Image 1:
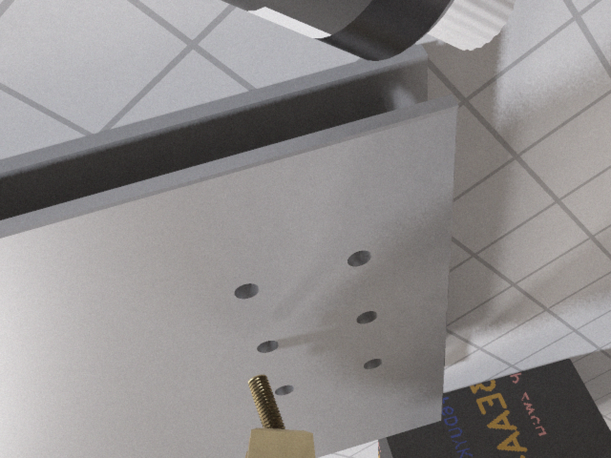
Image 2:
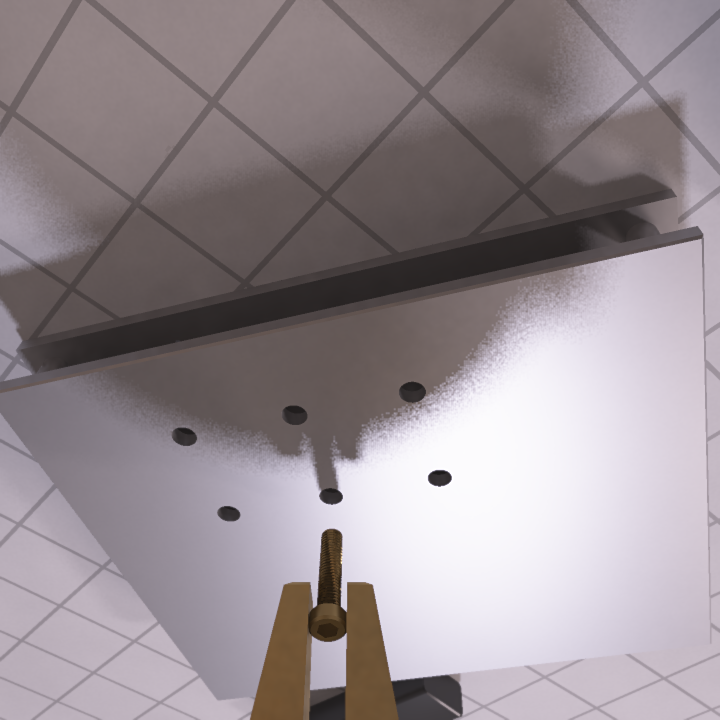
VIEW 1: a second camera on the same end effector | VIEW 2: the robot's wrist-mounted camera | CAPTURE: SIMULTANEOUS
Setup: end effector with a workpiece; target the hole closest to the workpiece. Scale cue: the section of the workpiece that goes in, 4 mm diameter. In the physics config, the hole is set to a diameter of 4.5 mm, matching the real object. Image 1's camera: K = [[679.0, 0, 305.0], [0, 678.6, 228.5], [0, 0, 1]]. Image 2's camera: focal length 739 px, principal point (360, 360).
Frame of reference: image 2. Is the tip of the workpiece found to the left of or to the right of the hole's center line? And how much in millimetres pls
right, 1 mm

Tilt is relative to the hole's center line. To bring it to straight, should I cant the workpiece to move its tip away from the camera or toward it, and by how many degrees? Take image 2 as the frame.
Tip toward the camera, 7°

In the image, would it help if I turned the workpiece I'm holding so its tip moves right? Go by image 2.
Yes

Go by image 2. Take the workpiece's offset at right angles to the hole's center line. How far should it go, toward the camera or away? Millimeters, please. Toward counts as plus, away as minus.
+3 mm

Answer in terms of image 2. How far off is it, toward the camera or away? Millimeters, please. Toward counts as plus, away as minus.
-3 mm
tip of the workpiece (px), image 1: (257, 379)
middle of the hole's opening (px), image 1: (268, 346)
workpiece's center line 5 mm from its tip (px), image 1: (265, 402)
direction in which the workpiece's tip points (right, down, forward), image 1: [-0.35, -0.76, 0.55]
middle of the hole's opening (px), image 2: (331, 496)
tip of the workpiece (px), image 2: (332, 535)
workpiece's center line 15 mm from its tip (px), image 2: (329, 601)
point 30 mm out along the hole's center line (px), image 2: (316, 643)
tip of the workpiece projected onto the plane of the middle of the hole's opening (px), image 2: (334, 509)
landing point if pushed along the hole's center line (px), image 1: (250, 350)
